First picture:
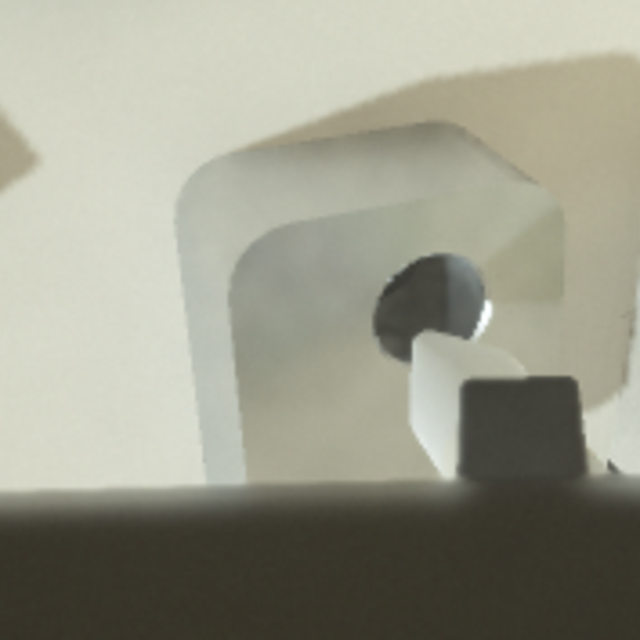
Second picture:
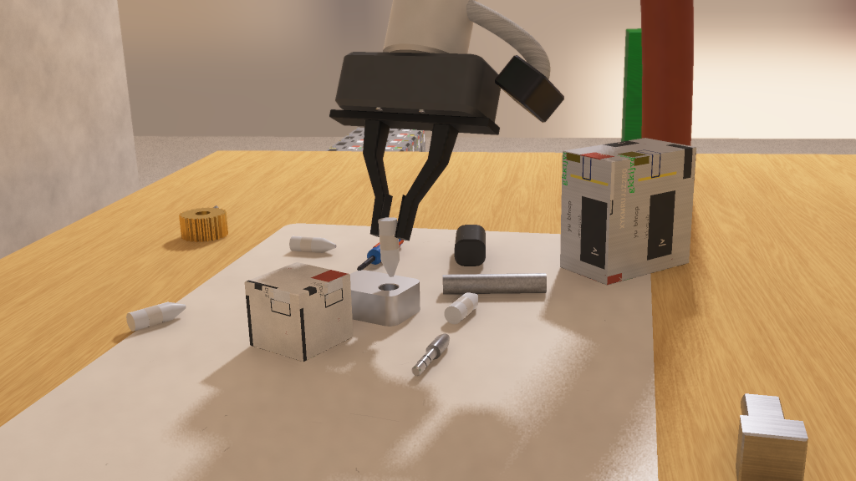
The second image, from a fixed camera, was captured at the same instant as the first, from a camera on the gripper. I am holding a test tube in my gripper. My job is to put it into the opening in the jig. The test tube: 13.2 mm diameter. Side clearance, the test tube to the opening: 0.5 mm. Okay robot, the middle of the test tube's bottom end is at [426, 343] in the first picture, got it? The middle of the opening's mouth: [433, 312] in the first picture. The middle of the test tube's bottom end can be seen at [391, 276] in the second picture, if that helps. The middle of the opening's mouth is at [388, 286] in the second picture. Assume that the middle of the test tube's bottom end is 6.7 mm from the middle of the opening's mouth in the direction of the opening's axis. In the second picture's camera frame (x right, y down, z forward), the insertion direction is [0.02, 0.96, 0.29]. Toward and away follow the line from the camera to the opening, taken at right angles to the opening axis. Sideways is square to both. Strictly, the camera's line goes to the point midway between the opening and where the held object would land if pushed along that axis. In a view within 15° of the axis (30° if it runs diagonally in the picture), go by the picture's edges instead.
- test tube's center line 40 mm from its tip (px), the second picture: [387, 221]
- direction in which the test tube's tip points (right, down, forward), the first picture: [-0.41, -0.53, 0.75]
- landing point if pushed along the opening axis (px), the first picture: [402, 317]
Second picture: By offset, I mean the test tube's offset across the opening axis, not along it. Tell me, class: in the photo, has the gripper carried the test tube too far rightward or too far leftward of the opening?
It has carried it too far rightward.
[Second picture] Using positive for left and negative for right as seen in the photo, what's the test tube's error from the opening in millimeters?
-2.4 mm
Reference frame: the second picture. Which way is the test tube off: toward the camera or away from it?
Away from the camera, 3.0 mm.
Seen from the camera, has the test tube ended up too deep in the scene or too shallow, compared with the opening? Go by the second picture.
Too deep
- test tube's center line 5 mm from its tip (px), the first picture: [443, 366]
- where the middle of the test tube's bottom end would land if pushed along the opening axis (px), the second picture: [391, 285]
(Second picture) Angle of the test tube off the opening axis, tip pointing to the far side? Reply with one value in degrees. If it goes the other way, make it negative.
-4
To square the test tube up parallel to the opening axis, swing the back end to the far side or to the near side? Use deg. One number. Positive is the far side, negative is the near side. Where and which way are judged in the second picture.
-4
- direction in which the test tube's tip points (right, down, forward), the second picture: [0.05, 0.97, 0.23]
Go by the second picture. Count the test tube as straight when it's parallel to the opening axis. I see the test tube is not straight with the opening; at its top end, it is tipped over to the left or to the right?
It is tipped to the left.
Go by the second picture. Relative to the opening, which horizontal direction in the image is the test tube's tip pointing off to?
Right
